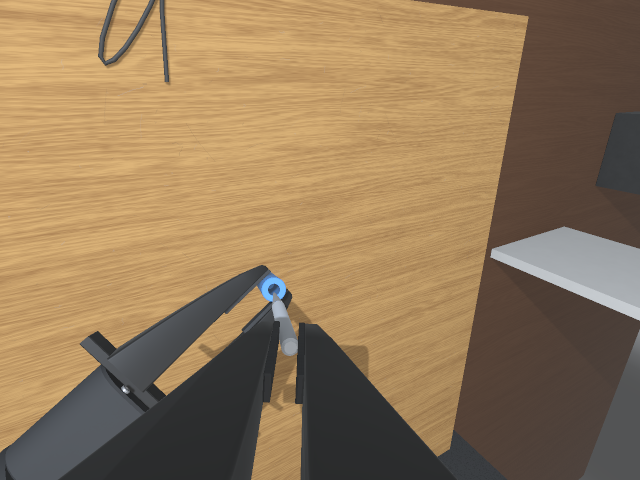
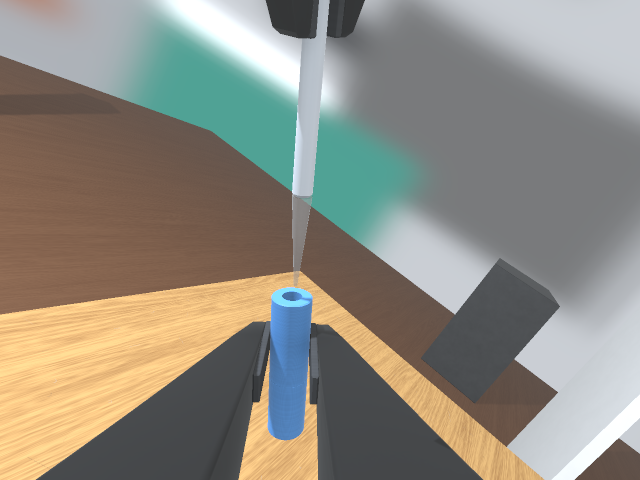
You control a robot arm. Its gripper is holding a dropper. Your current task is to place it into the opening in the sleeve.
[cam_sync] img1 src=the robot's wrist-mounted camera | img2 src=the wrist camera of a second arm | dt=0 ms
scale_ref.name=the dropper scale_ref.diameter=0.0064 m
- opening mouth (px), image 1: (274, 289)
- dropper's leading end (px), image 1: (274, 293)
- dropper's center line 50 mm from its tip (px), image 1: (281, 316)
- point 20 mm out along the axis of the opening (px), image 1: (278, 294)
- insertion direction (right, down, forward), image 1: [-0.23, 0.01, 0.97]
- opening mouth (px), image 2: (292, 296)
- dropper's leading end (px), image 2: (295, 285)
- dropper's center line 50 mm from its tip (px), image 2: (306, 140)
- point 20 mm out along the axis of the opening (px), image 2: (294, 243)
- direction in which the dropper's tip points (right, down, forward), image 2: [-0.09, 0.91, 0.40]
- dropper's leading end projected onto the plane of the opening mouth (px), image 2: (294, 298)
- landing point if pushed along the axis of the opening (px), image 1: (273, 292)

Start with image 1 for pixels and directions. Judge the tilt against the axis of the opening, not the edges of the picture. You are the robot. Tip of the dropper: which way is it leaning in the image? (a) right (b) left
a

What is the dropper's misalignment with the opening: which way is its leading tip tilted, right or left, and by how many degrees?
Right, 2.9 degrees

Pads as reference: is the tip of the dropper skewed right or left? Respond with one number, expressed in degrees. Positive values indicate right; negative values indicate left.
-7.8

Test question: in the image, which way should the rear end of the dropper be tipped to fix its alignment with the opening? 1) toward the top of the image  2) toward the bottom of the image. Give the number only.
1

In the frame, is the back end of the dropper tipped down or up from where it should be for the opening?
down

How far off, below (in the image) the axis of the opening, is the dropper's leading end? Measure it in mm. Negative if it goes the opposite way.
1.6

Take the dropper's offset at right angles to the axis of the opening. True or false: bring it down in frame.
False
